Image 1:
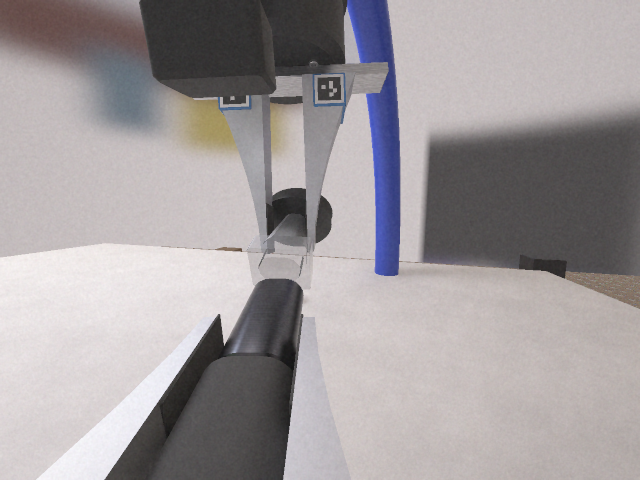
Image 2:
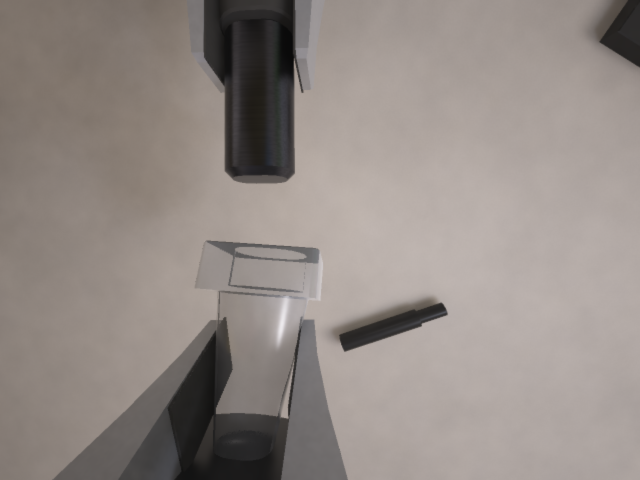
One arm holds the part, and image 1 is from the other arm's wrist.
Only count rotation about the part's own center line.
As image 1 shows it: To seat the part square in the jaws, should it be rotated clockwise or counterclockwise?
counterclockwise
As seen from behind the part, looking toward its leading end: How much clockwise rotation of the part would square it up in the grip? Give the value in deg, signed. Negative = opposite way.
+2
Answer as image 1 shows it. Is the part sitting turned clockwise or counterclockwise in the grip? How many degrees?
clockwise, 2°
